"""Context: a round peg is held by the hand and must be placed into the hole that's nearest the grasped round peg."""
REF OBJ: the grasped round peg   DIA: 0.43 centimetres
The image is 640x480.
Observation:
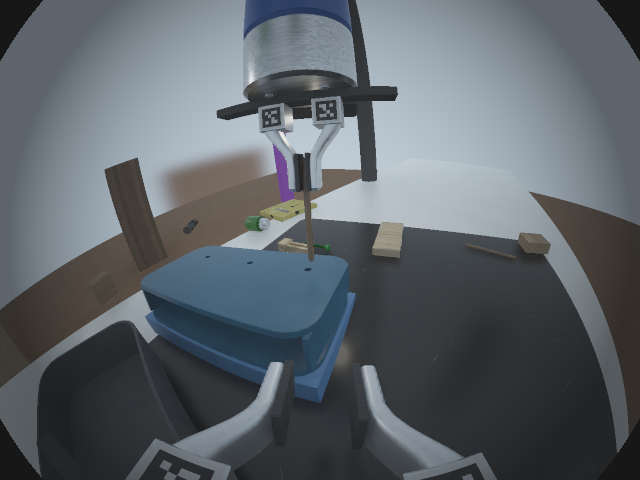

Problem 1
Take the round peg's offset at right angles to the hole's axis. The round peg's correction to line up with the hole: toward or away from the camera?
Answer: Away

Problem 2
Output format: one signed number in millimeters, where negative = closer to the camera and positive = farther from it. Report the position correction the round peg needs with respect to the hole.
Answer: 2.7

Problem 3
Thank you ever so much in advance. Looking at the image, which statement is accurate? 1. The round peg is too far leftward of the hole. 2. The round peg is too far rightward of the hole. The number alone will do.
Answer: 2

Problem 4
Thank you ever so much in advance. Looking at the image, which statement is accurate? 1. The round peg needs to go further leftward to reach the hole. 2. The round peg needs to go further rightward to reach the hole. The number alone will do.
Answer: 1
